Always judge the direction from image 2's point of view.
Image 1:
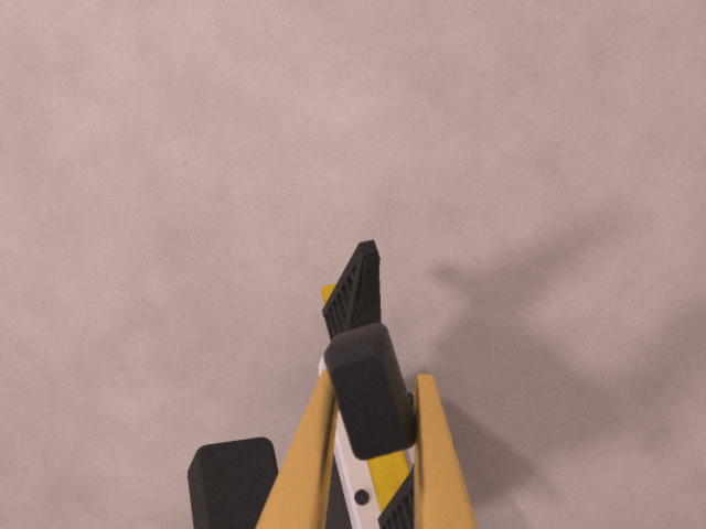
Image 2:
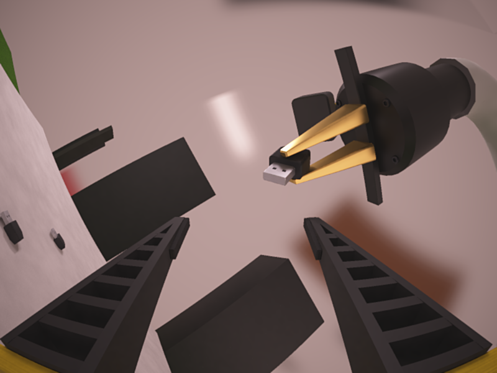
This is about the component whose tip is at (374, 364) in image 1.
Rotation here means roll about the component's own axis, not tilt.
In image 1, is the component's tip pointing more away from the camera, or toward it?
away
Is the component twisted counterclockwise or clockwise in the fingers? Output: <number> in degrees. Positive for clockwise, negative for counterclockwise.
20
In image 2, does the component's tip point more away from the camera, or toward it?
toward
